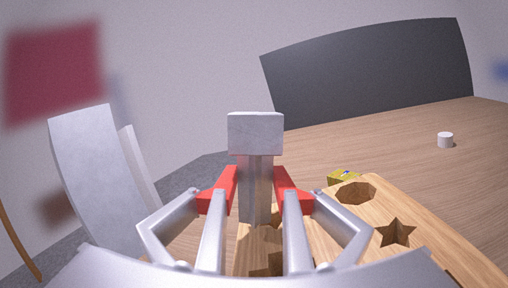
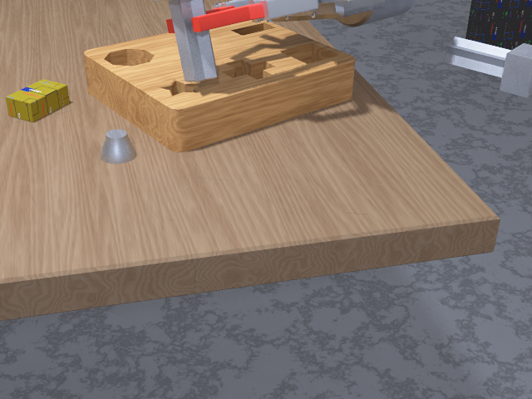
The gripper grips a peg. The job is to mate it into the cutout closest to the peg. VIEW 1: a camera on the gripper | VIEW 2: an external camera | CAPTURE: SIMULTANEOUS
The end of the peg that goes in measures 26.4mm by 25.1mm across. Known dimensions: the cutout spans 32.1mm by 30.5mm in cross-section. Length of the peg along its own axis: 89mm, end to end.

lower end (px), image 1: (254, 220)
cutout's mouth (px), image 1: (274, 218)
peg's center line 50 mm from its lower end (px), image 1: (255, 165)
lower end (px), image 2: (203, 79)
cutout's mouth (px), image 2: (180, 87)
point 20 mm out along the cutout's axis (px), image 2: (179, 62)
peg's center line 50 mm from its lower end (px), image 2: (189, 12)
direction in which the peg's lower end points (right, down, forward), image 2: [0.17, 0.94, 0.31]
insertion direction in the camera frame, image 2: [-0.02, 0.86, 0.51]
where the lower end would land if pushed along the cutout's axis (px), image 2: (203, 90)
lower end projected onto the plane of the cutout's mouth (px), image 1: (257, 228)

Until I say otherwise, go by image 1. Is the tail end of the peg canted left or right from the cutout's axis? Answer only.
right

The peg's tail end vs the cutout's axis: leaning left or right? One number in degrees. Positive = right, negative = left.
17

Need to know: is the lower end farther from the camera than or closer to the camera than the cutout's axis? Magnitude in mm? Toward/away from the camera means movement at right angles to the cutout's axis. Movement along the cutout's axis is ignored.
closer, 7.6 mm

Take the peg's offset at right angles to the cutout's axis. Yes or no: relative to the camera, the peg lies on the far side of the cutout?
No

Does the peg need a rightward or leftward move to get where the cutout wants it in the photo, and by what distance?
Rightward, 17.3 mm

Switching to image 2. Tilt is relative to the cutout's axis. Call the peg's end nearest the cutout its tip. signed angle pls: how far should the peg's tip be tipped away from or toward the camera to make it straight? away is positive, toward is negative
+14°

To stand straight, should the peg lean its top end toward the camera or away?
toward
